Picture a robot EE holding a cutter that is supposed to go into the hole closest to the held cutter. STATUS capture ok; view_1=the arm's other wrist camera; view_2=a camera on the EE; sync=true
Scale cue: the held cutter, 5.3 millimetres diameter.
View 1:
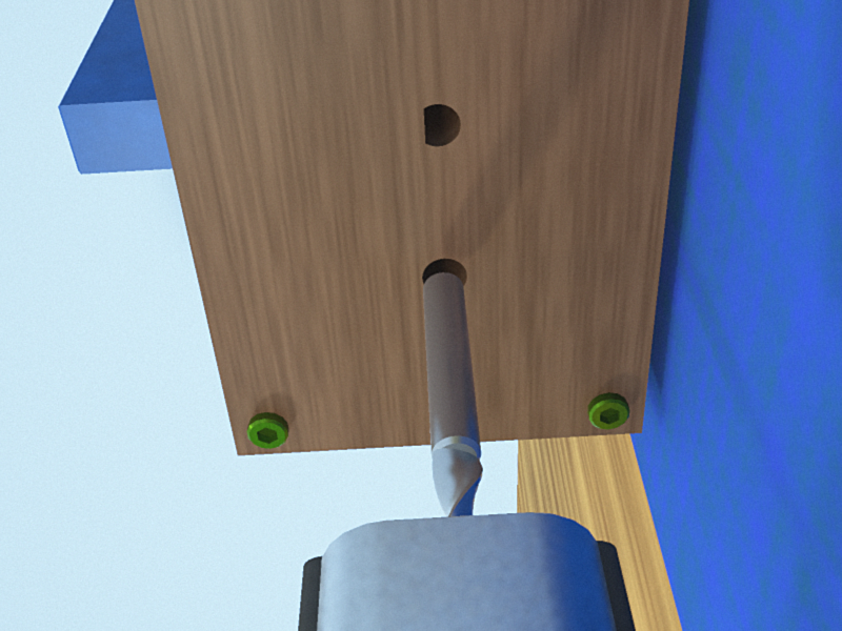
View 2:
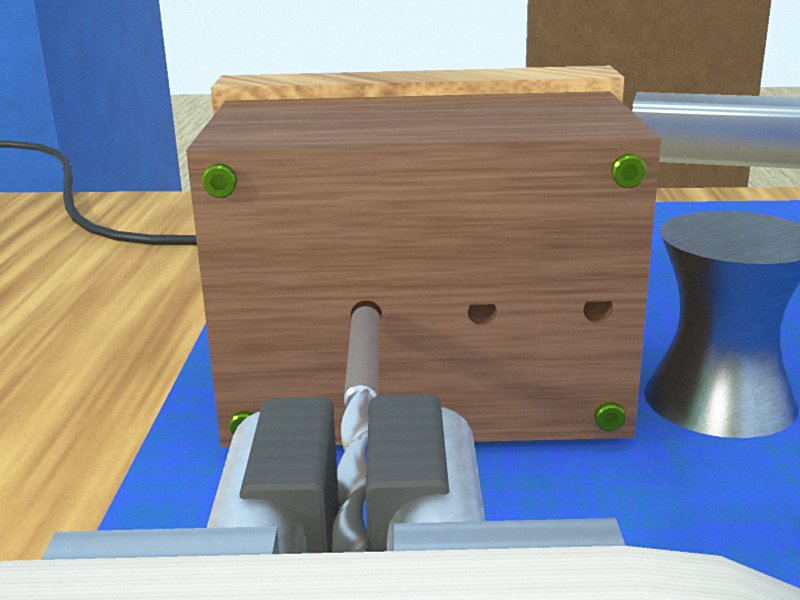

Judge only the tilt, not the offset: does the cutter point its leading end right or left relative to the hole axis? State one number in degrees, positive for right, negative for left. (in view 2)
0
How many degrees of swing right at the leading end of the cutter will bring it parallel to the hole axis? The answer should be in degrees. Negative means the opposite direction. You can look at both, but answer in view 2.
0
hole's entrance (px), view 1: [444, 277]
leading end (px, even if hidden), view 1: [443, 287]
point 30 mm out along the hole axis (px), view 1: [457, 432]
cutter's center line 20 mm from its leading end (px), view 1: [451, 386]
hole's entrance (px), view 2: [366, 314]
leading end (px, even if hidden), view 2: [365, 318]
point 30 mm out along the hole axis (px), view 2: [361, 391]
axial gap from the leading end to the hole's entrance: 2.3 mm
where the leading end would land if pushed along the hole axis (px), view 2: [366, 313]
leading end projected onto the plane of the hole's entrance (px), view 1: [442, 277]
